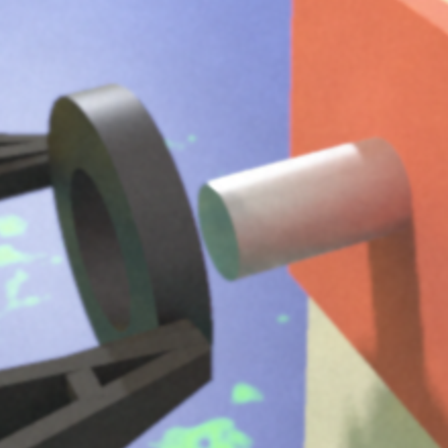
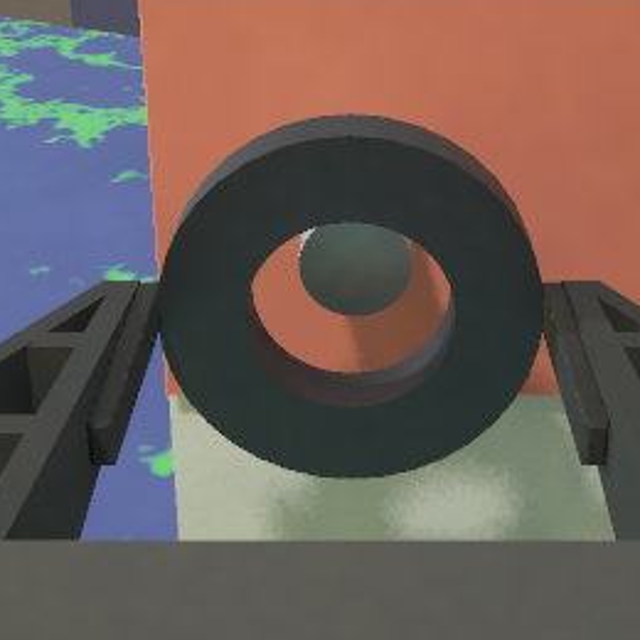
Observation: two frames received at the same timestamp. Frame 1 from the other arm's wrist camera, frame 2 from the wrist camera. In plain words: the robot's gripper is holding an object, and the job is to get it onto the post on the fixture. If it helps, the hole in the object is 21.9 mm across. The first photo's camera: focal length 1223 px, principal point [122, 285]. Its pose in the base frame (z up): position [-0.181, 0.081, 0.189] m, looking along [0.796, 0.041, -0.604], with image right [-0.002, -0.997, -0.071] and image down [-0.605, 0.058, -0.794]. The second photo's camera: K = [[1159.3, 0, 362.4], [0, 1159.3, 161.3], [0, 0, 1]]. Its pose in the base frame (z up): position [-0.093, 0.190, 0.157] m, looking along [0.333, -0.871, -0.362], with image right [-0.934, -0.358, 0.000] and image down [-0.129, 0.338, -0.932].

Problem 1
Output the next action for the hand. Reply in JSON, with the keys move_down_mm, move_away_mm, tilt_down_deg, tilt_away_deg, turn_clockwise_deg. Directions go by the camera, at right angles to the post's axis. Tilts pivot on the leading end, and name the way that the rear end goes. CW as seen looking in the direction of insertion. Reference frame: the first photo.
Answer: {"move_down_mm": 2.0, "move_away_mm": 0.9, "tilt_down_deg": 0, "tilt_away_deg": 0, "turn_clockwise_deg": 0}
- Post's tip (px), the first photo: [217, 232]
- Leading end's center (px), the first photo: [149, 236]
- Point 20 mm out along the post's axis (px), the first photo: [76, 273]
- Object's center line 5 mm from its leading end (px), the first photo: [113, 246]
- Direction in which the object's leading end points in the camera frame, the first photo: [0.93, -0.27, 0.25]
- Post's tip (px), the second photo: [355, 266]
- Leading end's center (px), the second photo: [351, 287]
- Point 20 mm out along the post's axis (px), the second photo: [354, 353]
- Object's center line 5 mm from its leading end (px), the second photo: [350, 308]
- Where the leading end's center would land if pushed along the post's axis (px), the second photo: [352, 250]
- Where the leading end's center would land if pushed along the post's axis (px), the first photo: [215, 217]
